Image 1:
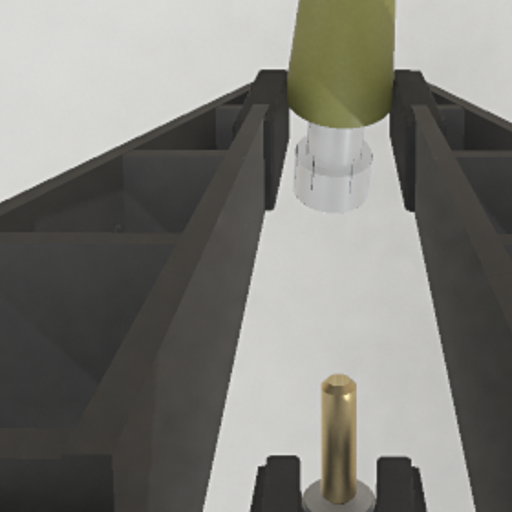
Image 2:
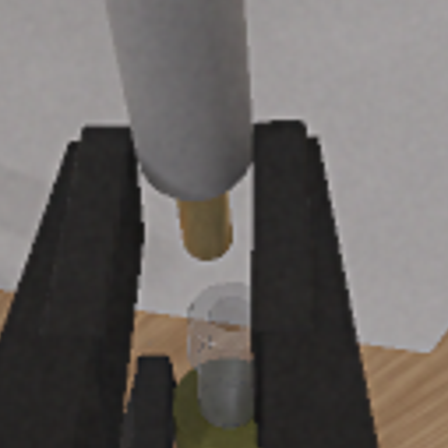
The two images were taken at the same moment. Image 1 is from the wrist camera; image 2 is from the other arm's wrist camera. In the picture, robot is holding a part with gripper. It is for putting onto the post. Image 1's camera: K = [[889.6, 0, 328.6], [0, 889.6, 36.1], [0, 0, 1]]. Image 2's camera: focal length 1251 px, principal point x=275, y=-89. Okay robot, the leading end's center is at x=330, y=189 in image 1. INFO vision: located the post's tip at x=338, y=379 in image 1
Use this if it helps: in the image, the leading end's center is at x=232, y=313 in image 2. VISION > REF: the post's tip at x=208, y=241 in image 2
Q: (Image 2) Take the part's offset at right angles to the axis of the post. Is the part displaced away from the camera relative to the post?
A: Yes

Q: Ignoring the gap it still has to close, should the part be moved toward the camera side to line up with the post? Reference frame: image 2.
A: Yes

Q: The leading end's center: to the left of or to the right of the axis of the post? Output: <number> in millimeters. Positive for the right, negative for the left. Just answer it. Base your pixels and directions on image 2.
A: 2.2

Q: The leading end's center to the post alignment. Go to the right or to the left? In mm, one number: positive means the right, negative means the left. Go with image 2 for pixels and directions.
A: -2.2

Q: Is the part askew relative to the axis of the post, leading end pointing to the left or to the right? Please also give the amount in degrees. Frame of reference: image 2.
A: 7 degrees right

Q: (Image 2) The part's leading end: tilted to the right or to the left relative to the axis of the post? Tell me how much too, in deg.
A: 7 degrees right

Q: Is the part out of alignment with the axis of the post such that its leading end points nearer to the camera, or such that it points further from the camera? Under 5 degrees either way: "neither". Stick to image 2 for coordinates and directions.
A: Further

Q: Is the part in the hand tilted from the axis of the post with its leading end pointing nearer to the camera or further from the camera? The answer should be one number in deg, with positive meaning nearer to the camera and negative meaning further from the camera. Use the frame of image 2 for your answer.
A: -20

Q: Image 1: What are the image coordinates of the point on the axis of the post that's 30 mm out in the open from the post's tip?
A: x=338, y=230

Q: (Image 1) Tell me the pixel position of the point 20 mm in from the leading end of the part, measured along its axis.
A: x=338, y=102

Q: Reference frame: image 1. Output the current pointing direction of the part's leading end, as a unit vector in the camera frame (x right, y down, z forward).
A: [-0.07, 0.87, 0.49]

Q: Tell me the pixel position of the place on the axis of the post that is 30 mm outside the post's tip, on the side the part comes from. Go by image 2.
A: x=220, y=328

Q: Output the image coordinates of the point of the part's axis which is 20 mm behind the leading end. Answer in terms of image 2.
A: x=229, y=398

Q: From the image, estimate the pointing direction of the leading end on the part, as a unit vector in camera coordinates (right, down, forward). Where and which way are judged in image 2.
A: [0.05, -0.88, -0.48]

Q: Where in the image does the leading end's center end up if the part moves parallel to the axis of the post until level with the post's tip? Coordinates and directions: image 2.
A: x=220, y=208

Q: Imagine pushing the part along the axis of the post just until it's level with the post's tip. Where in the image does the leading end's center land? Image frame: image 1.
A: x=330, y=366
